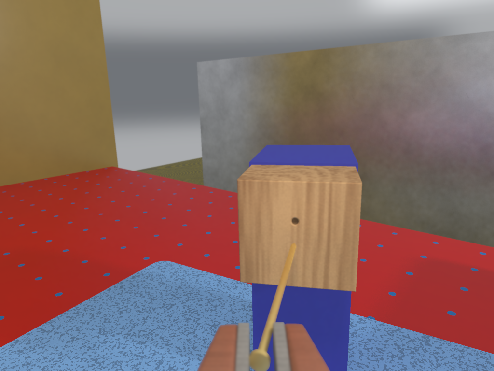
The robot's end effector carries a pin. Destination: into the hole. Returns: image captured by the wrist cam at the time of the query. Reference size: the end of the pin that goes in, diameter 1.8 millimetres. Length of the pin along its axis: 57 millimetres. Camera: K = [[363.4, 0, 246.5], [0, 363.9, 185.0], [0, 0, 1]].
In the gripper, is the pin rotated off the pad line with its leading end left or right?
right
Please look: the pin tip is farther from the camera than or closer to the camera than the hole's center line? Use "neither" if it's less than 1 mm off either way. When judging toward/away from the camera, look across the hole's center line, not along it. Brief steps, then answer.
Leading end at (294,243), hole at (295,221)
Gap along the axis ≈ 3.6 mm
Pushed straight in, it lands at (295,238)
Its miss has a component of 16.7 px farther from the camera
Scale that way ≈ 2.75 px/mm
Offset = 16.7 / 2.75 = 6.1 mm
So: farther
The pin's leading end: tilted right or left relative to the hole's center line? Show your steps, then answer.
Leading end at (294,243)
50 mm back along its center line: (266,337)
If it were straight, that would be at (275,342)
The difference has a component of 9.7 px left
At about 5.02 px/mm, that's 9.7 / 5.02 = 1.9 mm
Its tail end leans asin(1.9 / 50) = 2° that way, so its leading end points right
So: right
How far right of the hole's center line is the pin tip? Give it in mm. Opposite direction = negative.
1.3
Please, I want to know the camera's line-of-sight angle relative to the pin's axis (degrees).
23
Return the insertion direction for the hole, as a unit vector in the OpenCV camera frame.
[0.20, -0.25, 0.95]
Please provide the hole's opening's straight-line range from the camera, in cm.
12.4 cm
